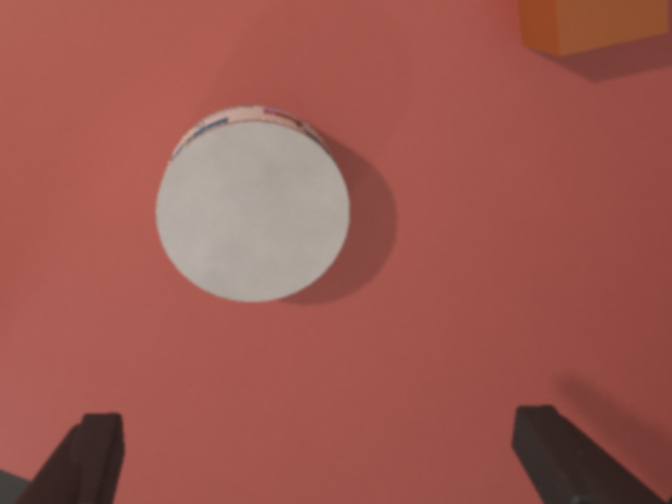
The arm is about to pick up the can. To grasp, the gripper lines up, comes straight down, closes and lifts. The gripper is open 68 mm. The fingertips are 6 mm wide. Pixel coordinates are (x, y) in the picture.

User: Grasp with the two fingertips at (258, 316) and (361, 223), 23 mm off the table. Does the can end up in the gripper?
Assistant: No.
